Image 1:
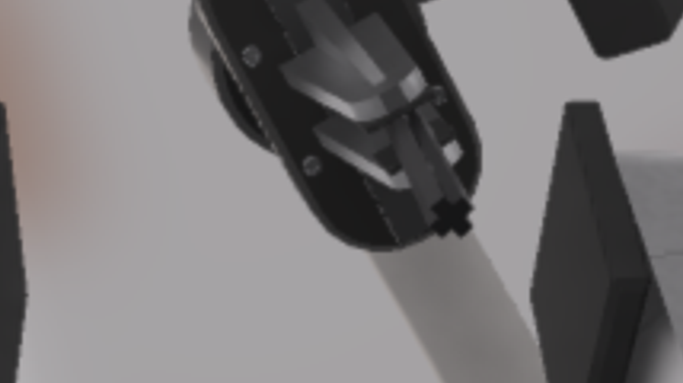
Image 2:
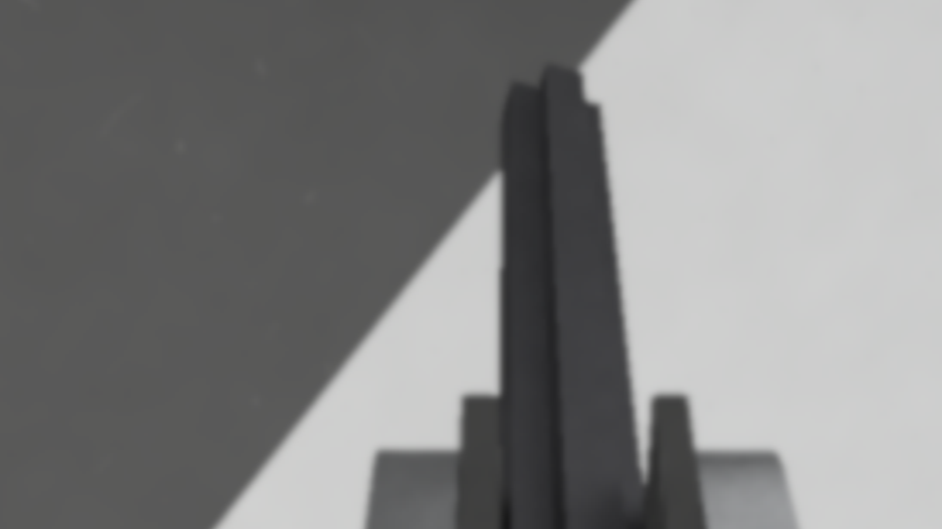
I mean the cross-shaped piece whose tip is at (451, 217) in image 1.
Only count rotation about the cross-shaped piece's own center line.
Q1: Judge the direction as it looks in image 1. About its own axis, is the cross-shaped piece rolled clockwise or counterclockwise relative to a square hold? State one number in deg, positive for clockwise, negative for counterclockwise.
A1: -16
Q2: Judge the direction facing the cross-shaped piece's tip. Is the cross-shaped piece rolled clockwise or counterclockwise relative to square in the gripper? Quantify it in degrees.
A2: counterclockwise, 16°
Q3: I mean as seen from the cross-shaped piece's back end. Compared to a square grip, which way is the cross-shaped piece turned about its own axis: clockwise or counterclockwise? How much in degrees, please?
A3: clockwise, 16°
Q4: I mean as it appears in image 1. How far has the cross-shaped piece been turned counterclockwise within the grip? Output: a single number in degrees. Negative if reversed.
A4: 16
